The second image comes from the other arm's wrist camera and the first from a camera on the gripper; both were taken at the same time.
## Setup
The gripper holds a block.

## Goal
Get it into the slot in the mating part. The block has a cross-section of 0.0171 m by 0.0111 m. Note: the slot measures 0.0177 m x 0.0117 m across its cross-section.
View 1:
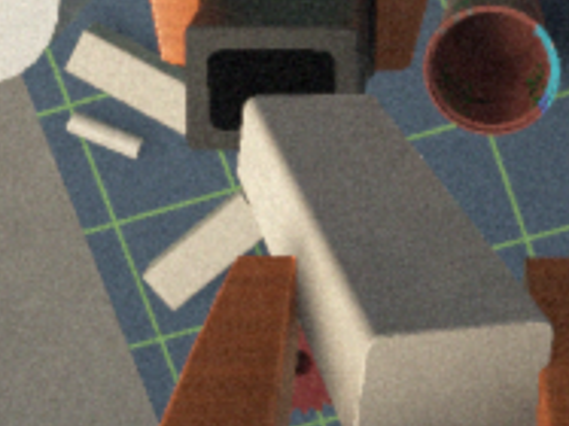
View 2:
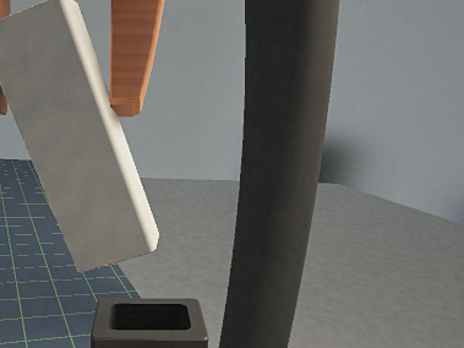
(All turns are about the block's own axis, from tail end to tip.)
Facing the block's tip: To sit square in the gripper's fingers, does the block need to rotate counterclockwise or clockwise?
clockwise

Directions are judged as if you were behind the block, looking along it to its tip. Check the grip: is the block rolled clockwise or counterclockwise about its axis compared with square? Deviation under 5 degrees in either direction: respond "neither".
clockwise

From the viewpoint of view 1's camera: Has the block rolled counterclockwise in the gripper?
no

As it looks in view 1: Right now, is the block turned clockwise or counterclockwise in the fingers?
clockwise
